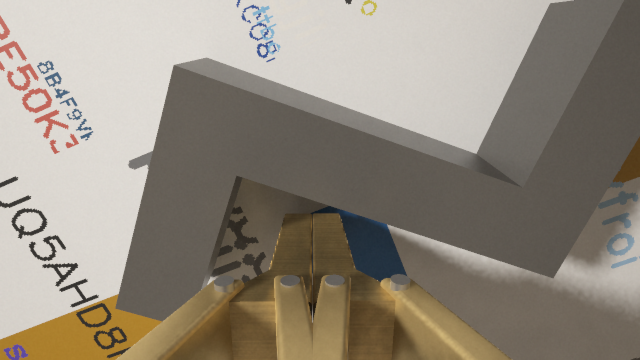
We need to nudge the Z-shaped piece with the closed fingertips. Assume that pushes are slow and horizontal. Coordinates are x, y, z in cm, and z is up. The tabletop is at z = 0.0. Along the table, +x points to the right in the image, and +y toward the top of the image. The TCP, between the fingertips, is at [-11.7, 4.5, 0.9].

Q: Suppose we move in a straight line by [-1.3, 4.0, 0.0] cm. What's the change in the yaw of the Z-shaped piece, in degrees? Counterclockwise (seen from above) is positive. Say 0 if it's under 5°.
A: -17

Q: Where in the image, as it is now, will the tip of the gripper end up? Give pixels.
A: [268, 120]

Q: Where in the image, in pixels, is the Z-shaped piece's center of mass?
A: [372, 163]

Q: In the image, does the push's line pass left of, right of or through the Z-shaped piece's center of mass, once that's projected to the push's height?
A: Left of it

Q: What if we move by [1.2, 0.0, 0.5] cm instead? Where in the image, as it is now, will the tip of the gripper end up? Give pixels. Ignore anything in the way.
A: [347, 243]

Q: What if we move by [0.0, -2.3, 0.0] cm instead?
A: [312, 294]
